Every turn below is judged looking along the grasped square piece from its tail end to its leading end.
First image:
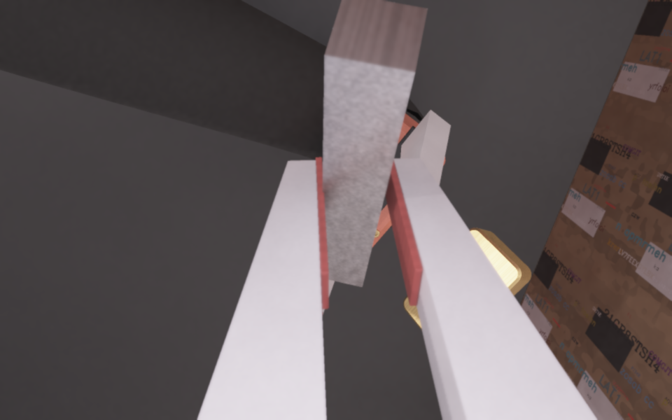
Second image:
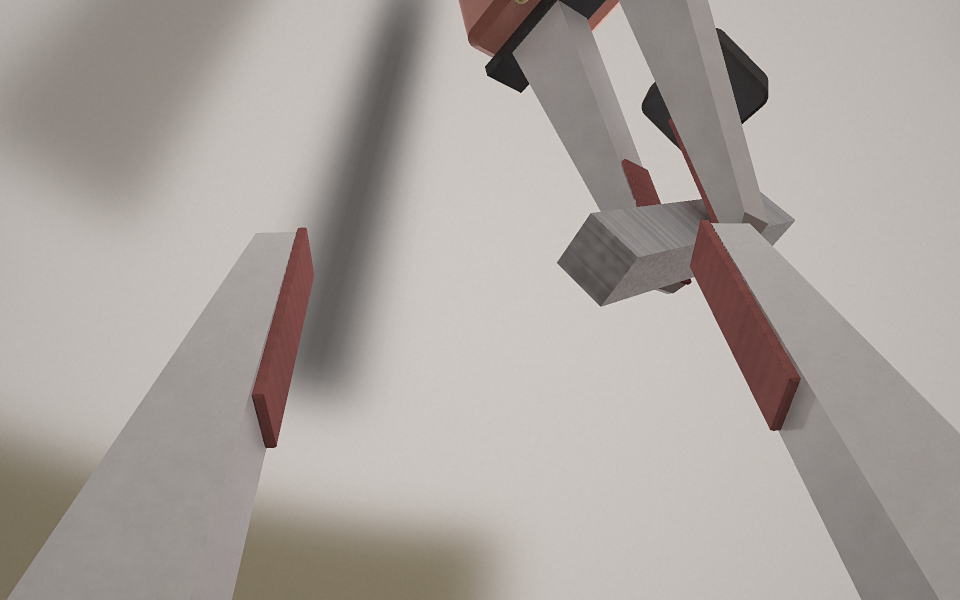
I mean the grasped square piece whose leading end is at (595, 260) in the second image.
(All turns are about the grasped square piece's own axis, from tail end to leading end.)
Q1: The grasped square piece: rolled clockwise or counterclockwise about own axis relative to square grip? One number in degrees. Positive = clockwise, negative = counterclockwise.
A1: 15
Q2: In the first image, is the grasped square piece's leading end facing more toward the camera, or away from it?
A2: away
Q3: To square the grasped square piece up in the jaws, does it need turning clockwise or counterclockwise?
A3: counterclockwise
